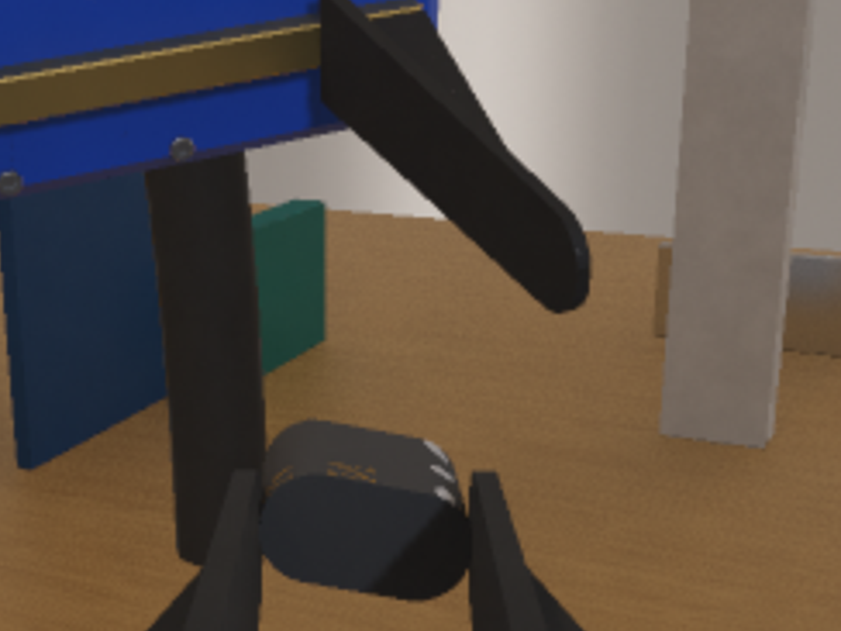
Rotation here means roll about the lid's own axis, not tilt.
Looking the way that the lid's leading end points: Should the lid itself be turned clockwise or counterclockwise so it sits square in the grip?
Counterclockwise
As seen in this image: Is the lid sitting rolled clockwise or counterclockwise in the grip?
Clockwise
